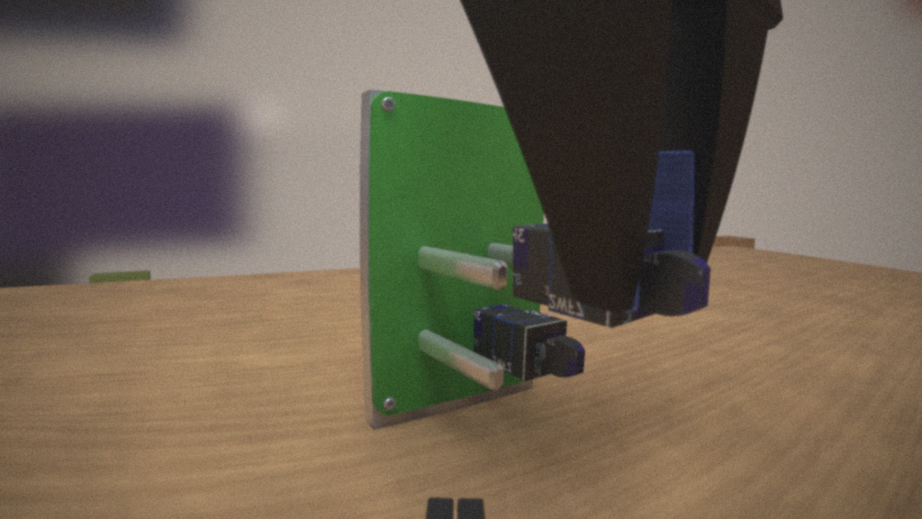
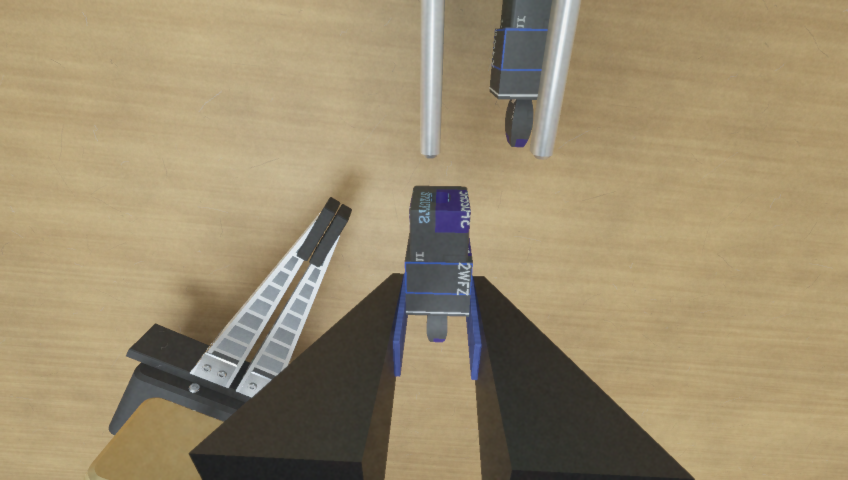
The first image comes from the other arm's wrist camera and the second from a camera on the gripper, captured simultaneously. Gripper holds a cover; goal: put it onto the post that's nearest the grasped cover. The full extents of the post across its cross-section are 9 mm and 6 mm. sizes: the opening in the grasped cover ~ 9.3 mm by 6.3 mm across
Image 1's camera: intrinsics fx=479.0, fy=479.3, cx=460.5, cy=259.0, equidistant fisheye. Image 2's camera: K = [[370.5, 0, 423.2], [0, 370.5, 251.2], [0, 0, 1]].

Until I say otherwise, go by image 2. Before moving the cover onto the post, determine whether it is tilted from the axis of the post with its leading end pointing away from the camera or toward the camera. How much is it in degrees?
0°

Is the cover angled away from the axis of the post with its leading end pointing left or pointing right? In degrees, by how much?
0°

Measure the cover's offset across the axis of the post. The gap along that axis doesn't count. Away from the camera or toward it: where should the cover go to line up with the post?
Away from it

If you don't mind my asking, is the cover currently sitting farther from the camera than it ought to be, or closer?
closer

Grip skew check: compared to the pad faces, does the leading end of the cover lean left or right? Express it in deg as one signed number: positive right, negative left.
-1

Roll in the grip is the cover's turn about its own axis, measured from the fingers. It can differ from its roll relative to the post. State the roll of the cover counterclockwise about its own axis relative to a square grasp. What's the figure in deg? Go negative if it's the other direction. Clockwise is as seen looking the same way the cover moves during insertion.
0

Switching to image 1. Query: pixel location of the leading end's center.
[535, 259]

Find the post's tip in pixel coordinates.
[502, 276]

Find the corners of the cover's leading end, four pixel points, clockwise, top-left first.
[512, 225], [556, 222], [555, 289], [511, 297]

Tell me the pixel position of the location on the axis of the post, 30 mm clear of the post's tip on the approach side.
[574, 292]

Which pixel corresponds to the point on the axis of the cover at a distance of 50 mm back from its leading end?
[686, 285]

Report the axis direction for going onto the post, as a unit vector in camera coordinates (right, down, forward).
[-0.55, -0.12, 0.83]

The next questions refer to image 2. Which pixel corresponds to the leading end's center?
[440, 197]

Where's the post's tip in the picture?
[430, 155]

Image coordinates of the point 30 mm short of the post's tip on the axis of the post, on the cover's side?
[428, 242]

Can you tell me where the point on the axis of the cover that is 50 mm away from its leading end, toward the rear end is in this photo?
[437, 324]

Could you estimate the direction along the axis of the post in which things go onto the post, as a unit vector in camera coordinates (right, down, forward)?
[0.01, -0.86, -0.50]

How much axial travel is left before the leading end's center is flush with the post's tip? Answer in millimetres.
10.9 mm

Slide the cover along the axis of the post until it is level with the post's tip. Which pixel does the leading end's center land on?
[441, 161]

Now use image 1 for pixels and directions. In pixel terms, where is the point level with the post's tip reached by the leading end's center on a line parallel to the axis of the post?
[511, 255]

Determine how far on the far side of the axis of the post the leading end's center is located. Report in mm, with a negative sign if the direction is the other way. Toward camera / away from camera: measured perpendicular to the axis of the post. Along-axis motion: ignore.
1.7

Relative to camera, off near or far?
Far
